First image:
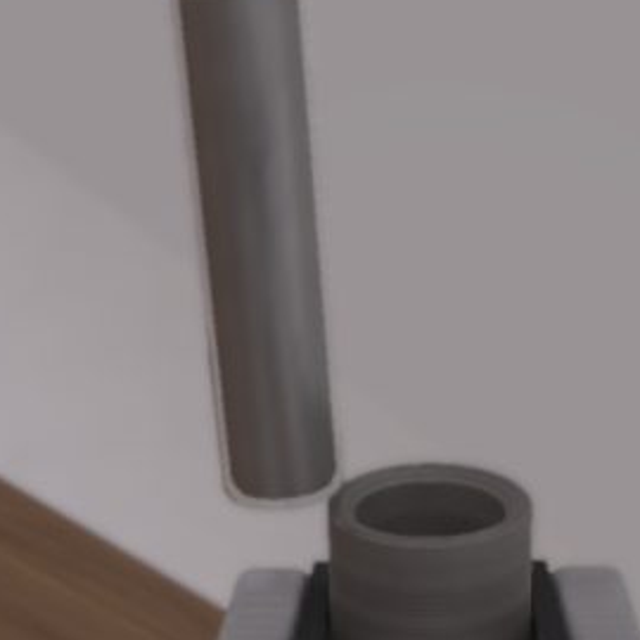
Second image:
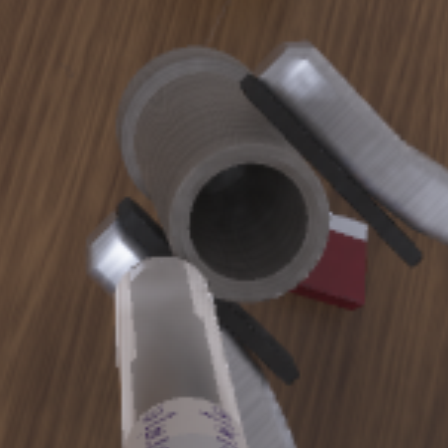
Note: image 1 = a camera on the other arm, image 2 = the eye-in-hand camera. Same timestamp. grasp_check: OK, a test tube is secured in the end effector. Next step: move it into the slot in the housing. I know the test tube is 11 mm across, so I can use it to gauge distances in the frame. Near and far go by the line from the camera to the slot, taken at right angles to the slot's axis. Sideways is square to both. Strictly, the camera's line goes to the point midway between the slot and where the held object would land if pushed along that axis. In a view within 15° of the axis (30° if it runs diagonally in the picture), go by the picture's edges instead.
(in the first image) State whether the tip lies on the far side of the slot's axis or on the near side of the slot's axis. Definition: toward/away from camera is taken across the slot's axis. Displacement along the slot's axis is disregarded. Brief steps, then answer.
The first image: tip at (285, 490), slot at (429, 499)
The second image: tip at (162, 300), slot at (250, 225)
Let g be the gap along the axis, d the offset away from the first image's camera, and s the offset to the right in the first image
s ≈ -12.7 mm
In the first image it looks 0.9 mm out along the axis: 0.92 g + 0.4 d + 0.02 s = 0.9
In the second image it looks 2.3 mm out along the axis: 0.32 g - 0.9 d - 0.29 s = 2.3
Solving: g = 0.5 mm, d = 1.7 mm
Answer: far side
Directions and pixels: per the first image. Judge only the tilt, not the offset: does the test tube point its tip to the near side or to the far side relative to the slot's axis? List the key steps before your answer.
If it were straight, the test tube would be seen about 67° from end-on
It's seen about 70° from end-on
Its tail end leans 70 - 67 = 3° to the far side, so its tip points to the near side
Answer: near side
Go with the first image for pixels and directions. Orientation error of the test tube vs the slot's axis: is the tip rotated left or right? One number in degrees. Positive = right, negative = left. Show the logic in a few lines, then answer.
Tip at (285, 490)
30 mm back along its center line: (253, 148)
If it were straight, that would be at (269, 150)
The difference has a component of 17.5 px left
At about 12.34 px/mm, that's 17.5 / 12.34 = 1.4 mm
Its tail end leans asin(1.4 / 30) = 3° that way, so its tip points right
Answer: 3
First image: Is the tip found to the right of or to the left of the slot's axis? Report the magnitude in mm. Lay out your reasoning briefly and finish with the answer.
Tip at (285, 490), slot at (429, 499)
Gap along the axis ≈ 0.5 mm
Pushed straight in, it lands at (285, 495)
Its miss has a component of 143.9 px left
Scale that way ≈ 11.29 px/mm
Offset = 143.9 / 11.29 = 12.7 mm
Answer: left, 12.7 mm
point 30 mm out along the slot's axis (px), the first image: (427, 158)
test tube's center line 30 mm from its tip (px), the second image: (177, 401)
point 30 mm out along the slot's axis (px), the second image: (299, 312)
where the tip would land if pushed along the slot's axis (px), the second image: (162, 299)
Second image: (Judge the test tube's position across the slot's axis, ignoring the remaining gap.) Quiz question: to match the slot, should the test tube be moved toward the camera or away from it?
Toward it
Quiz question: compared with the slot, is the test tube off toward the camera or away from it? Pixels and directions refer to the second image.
Away from it
